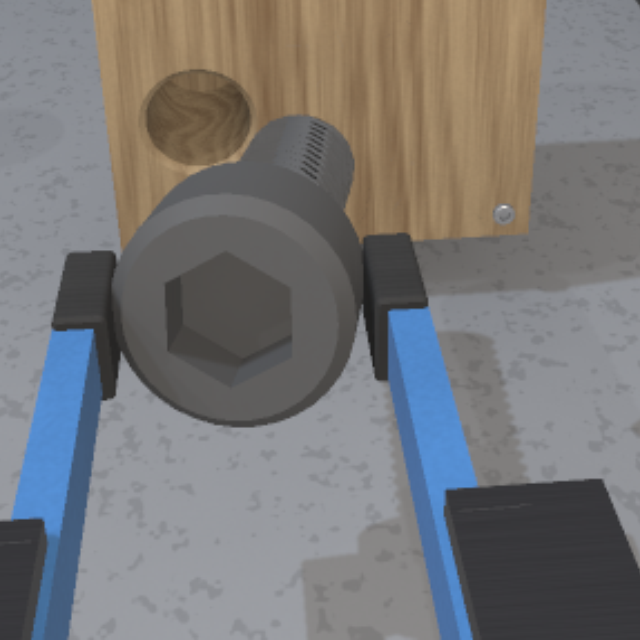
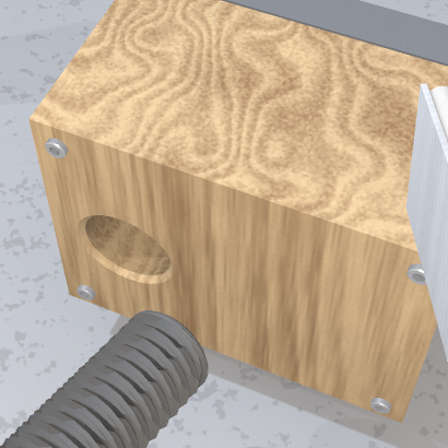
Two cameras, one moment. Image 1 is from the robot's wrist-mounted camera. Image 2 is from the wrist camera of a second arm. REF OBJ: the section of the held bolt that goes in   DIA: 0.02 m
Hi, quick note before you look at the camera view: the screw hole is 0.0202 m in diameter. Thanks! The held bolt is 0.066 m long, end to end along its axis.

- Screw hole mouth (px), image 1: (198, 123)
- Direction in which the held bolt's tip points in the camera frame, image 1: [0.13, -0.24, 0.96]
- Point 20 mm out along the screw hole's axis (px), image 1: (196, 176)
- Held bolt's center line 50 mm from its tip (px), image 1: (251, 271)
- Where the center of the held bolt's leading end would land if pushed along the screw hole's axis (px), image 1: (294, 122)
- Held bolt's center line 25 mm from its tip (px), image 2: (90, 431)
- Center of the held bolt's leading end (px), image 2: (170, 348)

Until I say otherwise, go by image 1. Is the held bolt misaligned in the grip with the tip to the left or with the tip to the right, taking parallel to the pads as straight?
Right
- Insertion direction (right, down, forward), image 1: [-0.07, -0.45, 0.89]
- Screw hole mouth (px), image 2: (124, 250)

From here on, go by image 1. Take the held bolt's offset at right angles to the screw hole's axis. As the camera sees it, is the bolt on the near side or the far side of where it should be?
the far side

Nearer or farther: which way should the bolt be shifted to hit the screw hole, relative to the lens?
Nearer
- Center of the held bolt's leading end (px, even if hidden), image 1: (300, 166)

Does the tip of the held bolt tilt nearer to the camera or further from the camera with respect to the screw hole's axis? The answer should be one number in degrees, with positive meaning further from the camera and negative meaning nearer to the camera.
13

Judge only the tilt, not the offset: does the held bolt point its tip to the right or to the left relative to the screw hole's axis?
Right

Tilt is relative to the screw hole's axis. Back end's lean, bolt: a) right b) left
b
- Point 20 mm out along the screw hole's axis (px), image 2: (80, 326)
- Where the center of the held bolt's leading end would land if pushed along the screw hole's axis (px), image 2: (204, 282)

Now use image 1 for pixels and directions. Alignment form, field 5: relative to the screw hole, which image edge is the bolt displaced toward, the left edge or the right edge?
Right edge
